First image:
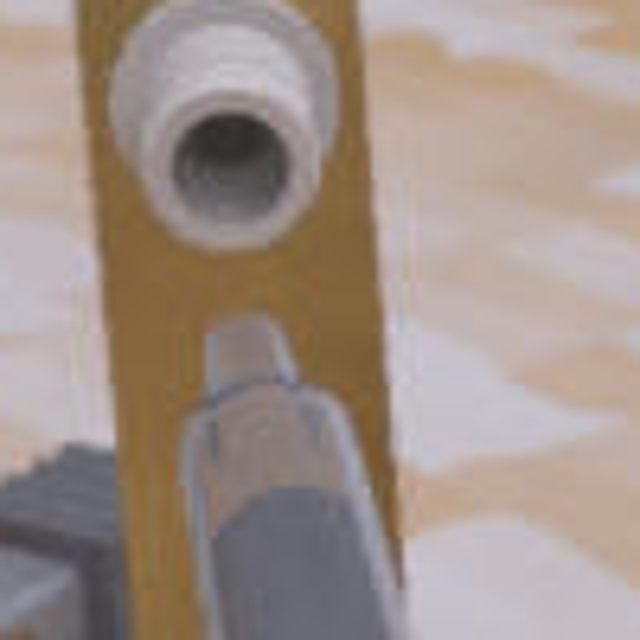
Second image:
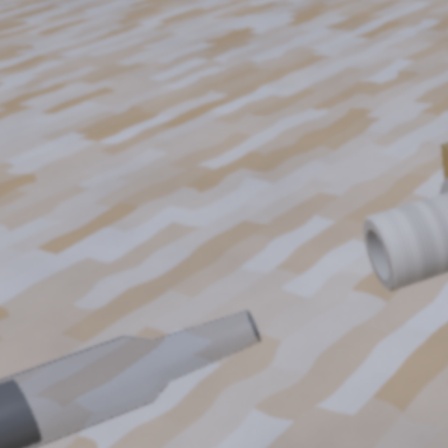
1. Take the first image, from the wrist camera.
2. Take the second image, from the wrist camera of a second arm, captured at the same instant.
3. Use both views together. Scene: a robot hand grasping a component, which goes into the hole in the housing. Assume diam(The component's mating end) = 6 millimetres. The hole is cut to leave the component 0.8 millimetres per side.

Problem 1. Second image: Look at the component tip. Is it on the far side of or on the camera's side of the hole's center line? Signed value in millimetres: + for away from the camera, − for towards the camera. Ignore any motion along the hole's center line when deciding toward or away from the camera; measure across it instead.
2.6

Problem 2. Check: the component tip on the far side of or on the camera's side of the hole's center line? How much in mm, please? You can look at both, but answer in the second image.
Far side, 2.6 mm

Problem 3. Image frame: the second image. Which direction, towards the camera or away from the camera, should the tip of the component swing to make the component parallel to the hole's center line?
Towards

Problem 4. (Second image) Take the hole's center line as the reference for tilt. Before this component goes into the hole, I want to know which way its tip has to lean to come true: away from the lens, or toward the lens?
Toward the lens

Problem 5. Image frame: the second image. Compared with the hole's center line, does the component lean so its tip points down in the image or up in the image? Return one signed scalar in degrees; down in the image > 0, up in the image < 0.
-1.9

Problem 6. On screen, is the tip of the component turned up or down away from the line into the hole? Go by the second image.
up
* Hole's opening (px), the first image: [230, 169]
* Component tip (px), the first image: [244, 352]
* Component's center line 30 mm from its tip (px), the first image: [293, 571]
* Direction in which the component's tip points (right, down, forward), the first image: [-0.07, -0.22, 0.97]
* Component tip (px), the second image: [253, 326]
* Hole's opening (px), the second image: [377, 254]
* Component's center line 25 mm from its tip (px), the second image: [64, 396]
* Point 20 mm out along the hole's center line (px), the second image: [241, 298]
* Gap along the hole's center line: 19.4 mm
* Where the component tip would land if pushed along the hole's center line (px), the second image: [382, 283]
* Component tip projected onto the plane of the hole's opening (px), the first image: [235, 243]
